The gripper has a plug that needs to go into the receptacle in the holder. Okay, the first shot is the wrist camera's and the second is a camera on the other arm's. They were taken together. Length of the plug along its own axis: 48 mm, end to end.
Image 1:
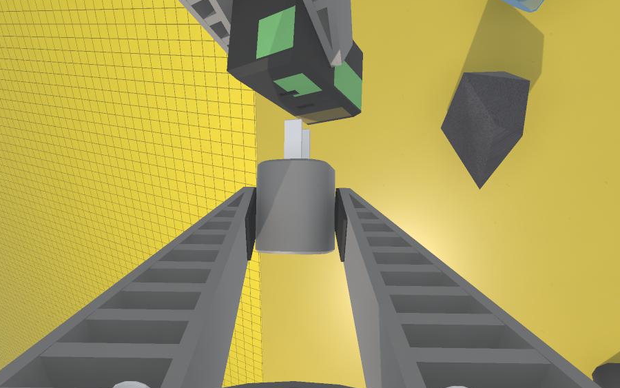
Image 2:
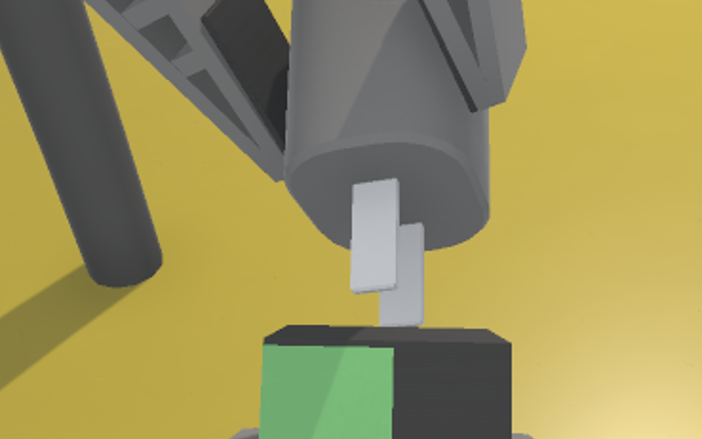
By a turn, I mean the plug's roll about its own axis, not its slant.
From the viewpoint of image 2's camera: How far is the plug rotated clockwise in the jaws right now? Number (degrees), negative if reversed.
15
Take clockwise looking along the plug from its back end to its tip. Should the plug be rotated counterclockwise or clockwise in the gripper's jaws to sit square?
clockwise
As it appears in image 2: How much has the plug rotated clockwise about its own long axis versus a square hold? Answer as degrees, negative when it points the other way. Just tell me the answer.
15
